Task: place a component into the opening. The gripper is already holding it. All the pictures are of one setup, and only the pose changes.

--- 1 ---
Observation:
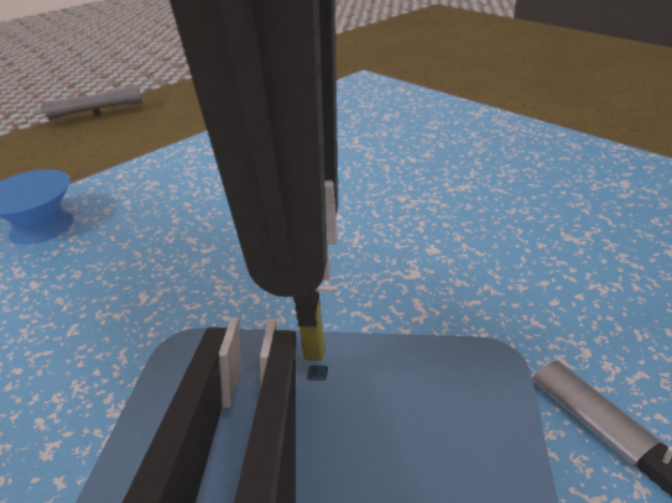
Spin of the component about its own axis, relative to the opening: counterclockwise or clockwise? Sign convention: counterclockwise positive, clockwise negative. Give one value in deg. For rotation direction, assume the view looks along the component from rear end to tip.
0
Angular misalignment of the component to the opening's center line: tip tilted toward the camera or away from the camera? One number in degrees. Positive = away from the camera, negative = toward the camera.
0
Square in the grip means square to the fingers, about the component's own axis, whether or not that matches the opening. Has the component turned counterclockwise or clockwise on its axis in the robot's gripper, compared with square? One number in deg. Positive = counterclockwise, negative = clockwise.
0
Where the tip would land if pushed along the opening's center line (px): x=317, y=372
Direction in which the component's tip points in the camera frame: [0.07, 0.80, 0.60]
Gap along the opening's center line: 7.4 mm

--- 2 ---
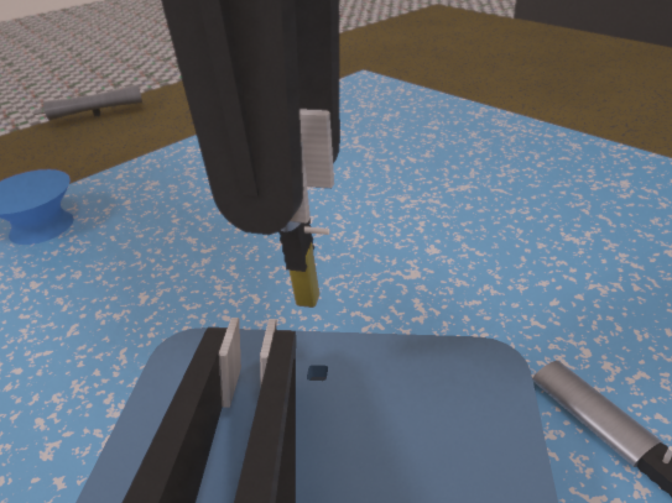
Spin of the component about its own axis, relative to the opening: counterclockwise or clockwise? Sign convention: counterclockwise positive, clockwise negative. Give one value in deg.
-7
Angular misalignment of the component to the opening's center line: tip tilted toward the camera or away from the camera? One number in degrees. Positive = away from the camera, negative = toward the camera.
5
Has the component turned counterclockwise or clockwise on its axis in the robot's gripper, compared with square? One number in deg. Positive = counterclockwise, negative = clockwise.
4
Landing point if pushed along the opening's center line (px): x=317, y=369
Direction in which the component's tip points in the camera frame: [0.09, 0.73, 0.67]
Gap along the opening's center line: 24.9 mm

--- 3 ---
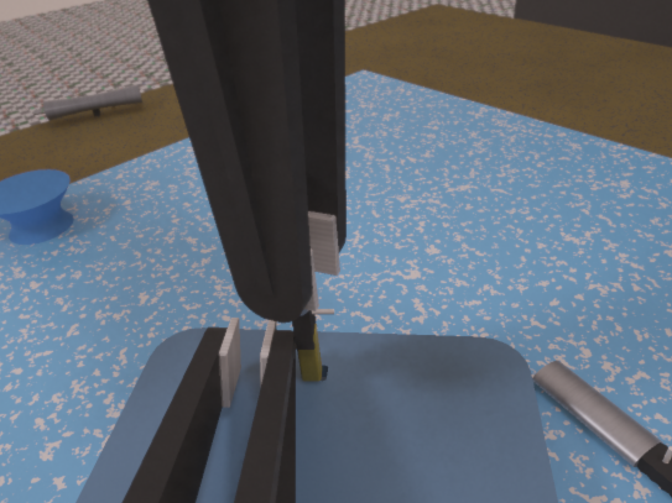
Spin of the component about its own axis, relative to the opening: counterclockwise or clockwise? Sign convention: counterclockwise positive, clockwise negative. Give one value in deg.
4
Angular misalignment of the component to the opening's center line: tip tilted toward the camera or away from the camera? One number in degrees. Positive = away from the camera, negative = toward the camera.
0
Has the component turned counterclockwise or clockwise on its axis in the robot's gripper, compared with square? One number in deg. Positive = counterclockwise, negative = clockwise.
19
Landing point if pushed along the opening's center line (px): x=312, y=376
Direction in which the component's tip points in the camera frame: [0.07, 0.80, 0.60]
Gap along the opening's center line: 1.1 mm

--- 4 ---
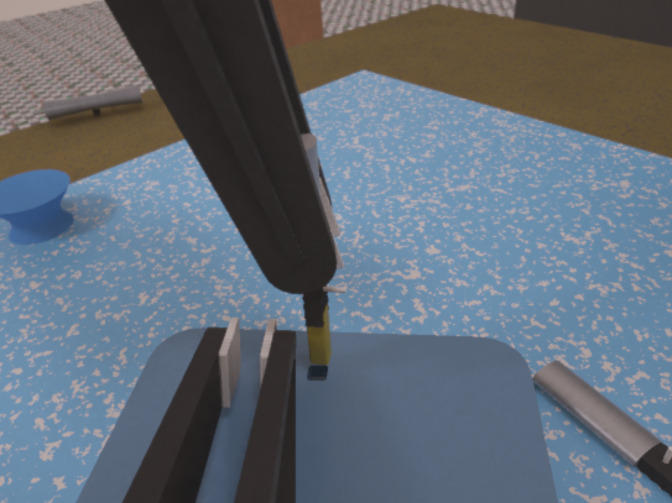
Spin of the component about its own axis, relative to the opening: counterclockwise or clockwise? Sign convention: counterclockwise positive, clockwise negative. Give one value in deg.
-3
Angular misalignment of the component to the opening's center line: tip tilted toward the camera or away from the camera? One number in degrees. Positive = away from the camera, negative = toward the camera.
-5
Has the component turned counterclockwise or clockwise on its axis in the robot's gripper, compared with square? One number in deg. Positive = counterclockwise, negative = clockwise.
-13
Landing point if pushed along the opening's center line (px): x=322, y=369
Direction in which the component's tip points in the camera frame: [0.05, 0.85, 0.52]
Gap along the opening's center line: 4.5 mm

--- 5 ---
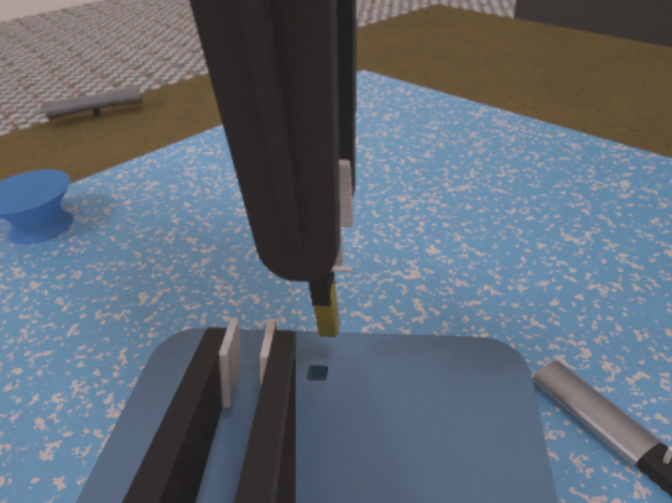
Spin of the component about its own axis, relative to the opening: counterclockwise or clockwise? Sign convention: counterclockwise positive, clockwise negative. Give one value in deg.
-3
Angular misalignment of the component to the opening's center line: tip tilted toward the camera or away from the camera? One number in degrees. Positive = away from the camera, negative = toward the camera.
6
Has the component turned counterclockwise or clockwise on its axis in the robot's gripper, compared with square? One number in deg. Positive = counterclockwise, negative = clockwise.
0
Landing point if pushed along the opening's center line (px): x=333, y=363
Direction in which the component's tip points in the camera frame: [0.09, 0.73, 0.68]
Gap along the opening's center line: 12.8 mm

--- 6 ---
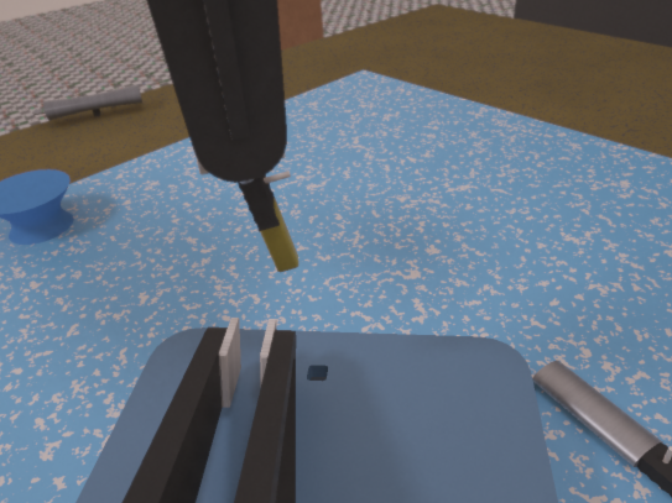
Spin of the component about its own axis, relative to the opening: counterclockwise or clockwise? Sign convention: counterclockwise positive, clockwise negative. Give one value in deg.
13
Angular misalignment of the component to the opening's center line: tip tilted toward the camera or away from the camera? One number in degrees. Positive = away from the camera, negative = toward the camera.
3
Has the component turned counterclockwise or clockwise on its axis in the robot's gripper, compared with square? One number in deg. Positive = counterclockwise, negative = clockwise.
-11
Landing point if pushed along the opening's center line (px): x=305, y=372
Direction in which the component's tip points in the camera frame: [0.25, 0.73, 0.64]
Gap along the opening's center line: 36.8 mm

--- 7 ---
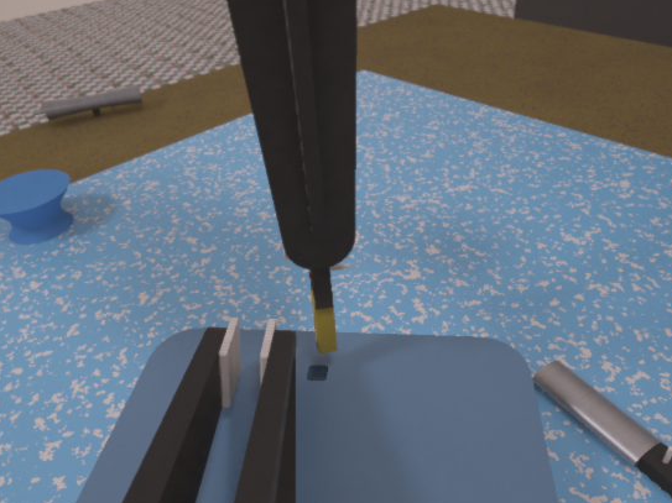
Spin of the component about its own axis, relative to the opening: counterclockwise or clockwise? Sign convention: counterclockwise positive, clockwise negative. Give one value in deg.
18
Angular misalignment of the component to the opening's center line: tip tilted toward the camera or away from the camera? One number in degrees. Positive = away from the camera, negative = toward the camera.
-14
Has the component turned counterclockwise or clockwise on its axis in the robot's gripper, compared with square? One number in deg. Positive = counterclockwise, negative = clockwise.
0
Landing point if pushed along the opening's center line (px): x=329, y=366
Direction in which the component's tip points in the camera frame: [0.08, 0.92, 0.38]
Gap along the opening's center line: 7.3 mm

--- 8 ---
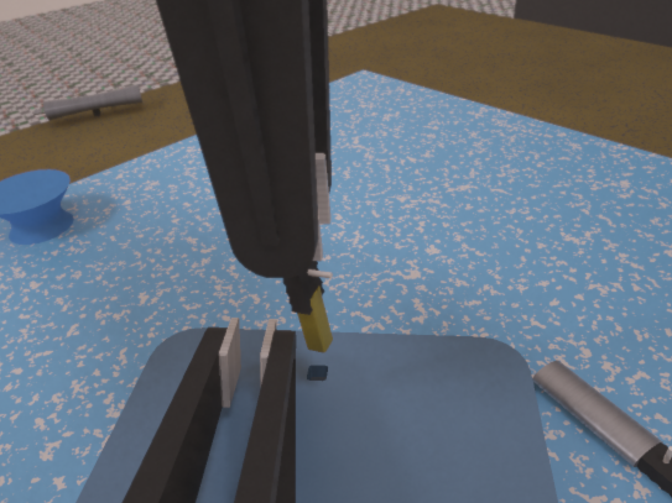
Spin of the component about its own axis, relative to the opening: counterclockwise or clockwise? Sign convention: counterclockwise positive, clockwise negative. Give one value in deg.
-17
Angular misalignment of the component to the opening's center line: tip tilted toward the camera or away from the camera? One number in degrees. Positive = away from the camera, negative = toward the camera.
-2
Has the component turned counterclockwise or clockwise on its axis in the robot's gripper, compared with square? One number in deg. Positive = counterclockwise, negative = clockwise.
-17
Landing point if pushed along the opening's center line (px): x=326, y=390
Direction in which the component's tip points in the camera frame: [0.18, 0.80, 0.57]
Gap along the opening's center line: 17.0 mm
